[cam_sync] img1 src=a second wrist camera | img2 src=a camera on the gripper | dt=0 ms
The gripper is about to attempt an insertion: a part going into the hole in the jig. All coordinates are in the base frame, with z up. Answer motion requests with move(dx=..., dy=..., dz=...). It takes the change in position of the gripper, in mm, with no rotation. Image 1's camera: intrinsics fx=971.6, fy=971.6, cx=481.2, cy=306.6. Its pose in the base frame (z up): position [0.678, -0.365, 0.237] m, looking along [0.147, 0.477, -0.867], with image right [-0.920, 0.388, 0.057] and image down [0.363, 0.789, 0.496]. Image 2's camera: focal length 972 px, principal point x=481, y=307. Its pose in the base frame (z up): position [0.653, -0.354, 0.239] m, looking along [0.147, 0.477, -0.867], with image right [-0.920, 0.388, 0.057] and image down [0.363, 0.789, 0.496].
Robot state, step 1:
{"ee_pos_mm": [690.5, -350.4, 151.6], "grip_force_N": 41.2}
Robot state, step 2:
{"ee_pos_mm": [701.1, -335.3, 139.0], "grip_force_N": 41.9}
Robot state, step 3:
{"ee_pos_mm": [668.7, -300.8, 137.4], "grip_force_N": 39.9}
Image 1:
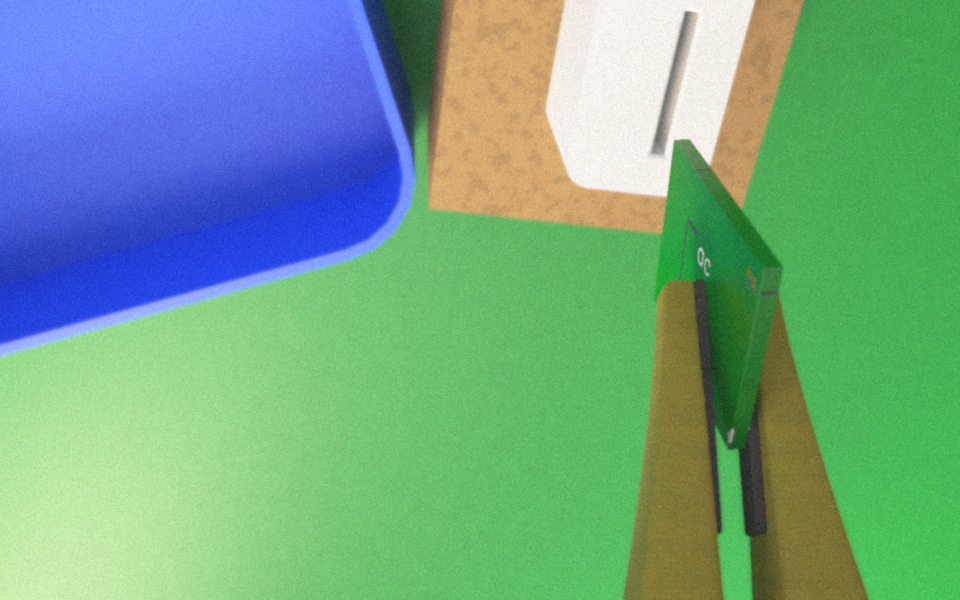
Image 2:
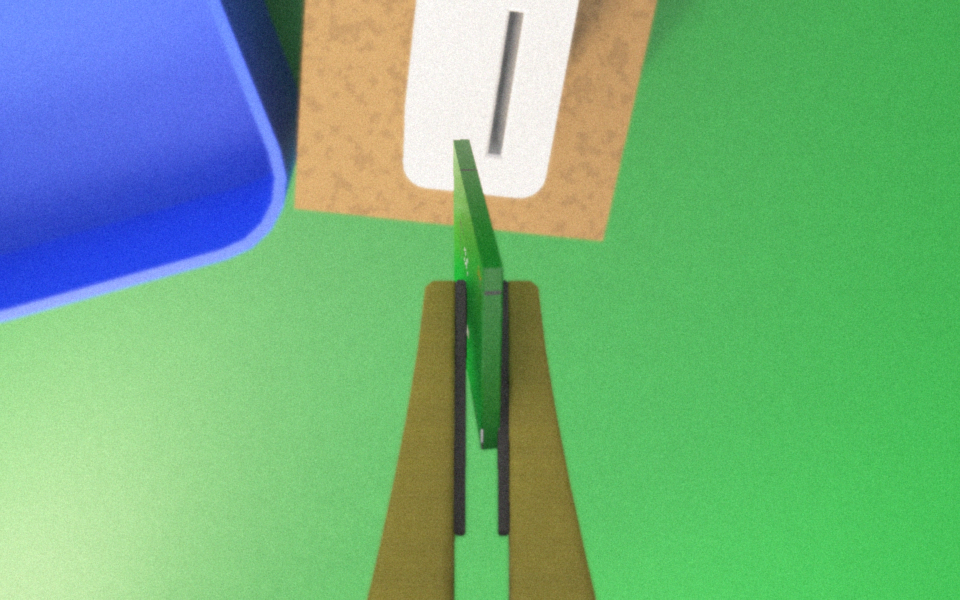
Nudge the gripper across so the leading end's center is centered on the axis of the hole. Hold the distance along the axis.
move(dx=-10.7, dy=-2.6, dz=0.0)

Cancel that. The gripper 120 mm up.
move(dx=0.0, dy=0.0, dz=120.0)
